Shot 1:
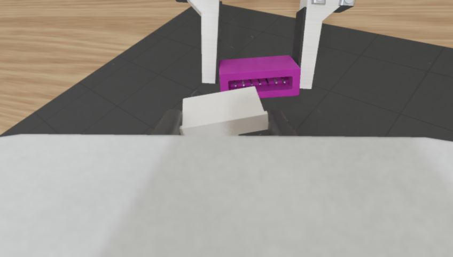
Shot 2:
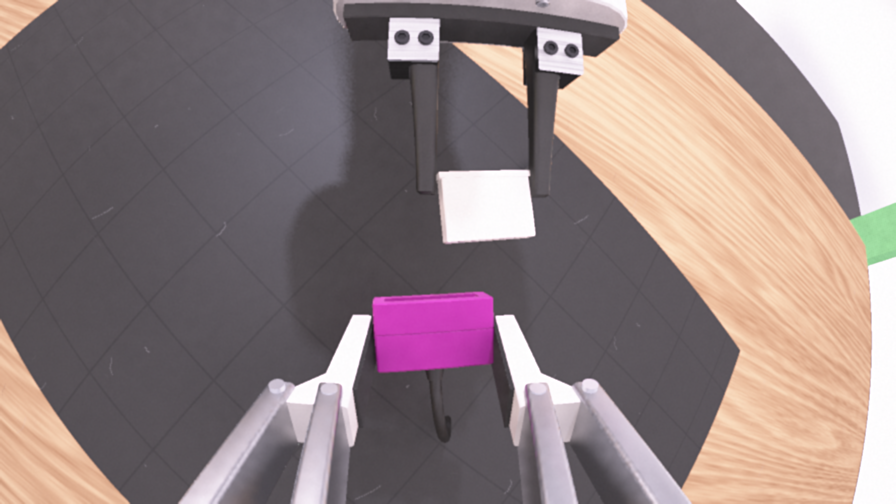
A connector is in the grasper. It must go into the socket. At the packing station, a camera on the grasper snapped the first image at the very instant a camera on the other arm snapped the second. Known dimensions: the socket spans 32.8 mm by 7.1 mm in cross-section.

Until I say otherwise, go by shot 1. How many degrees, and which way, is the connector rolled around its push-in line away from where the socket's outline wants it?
5° counterclockwise.
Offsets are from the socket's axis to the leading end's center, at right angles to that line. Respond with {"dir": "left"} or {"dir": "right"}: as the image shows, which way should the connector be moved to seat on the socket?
{"dir": "right"}
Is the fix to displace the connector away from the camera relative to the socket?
Yes
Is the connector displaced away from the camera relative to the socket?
No
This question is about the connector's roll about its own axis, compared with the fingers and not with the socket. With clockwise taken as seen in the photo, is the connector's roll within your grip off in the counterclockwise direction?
Yes
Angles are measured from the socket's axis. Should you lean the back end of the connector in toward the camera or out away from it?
toward
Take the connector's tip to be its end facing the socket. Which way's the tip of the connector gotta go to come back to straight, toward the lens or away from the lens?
Away
